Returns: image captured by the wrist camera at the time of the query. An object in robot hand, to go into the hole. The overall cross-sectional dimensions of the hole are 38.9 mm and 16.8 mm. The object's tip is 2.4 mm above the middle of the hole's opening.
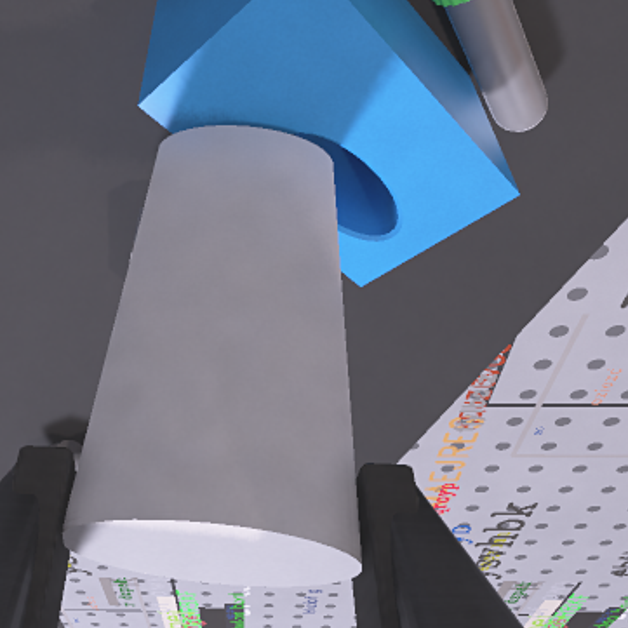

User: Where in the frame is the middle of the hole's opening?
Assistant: (341, 190)
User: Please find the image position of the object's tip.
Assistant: (245, 159)
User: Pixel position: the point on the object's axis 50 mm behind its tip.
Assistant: (230, 325)
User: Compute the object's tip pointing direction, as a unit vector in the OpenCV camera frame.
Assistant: [0.08, -0.68, 0.73]
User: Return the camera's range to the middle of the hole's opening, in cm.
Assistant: 16.8 cm
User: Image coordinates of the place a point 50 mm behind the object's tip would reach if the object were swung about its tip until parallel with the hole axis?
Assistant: (246, 336)
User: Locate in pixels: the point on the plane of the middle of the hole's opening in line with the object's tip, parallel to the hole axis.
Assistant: (245, 152)
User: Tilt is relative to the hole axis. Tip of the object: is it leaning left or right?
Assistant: Right.
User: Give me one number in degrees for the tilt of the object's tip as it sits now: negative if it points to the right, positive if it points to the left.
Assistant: -3°
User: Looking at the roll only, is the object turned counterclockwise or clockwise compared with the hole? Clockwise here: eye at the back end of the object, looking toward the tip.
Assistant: counterclockwise
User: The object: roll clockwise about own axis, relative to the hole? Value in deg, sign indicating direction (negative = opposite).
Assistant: -42
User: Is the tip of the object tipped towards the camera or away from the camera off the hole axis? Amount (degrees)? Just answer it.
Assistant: away, 3 deg
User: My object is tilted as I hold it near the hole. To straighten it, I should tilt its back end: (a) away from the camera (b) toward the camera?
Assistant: a
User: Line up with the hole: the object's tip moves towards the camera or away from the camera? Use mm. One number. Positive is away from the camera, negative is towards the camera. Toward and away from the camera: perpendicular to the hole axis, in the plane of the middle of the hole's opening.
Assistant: 13.7
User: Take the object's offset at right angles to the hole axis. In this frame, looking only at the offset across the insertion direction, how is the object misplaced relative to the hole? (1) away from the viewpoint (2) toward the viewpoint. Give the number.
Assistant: 2
